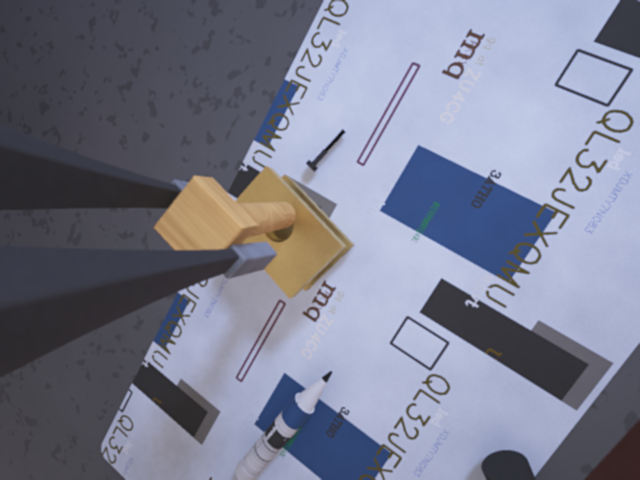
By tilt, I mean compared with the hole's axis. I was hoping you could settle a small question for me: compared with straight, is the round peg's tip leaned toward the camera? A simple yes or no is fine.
No

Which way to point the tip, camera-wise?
Toward the camera.

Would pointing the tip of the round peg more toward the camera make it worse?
No

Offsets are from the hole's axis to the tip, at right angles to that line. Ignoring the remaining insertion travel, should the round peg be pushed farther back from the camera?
Yes.

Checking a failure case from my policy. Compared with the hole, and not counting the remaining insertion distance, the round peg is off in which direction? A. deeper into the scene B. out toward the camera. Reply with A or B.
B

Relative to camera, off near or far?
Near

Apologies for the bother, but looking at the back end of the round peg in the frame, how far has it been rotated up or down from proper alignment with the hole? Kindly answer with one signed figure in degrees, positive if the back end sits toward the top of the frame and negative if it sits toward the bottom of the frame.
-6°

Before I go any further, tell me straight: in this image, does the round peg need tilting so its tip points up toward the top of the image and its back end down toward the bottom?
No

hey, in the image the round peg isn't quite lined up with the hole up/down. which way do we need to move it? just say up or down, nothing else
down

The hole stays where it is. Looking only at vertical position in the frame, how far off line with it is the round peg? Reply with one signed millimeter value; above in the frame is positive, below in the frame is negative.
+5.8 mm

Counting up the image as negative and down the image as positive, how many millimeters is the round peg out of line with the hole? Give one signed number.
-5.8 mm
